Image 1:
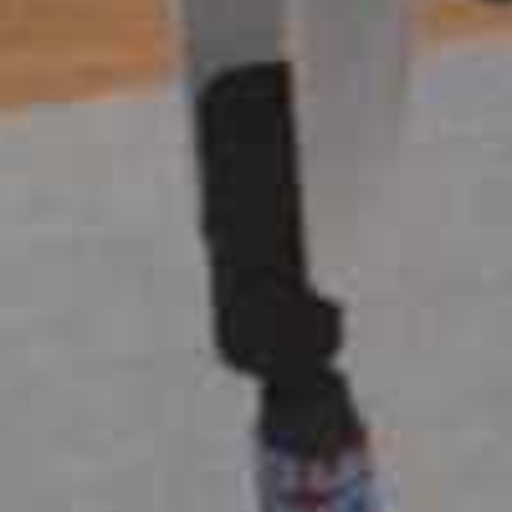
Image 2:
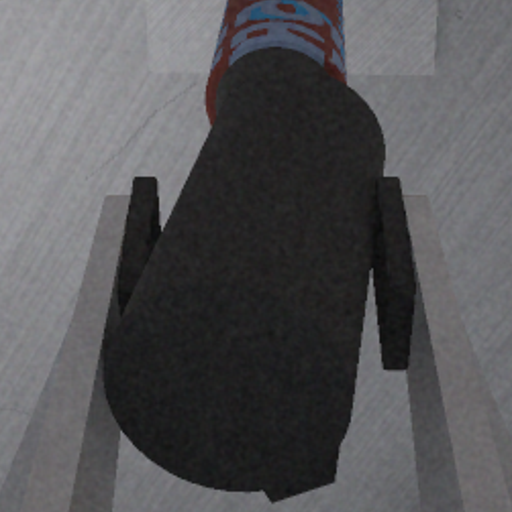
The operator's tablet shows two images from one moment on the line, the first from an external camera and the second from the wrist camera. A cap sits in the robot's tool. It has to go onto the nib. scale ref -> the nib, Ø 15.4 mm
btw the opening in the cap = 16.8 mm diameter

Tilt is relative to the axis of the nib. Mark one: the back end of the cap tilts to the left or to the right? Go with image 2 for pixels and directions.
left

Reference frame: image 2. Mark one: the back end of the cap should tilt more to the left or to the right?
right

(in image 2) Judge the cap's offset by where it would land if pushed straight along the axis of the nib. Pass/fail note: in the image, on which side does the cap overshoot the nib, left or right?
Right

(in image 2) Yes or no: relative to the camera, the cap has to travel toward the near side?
No
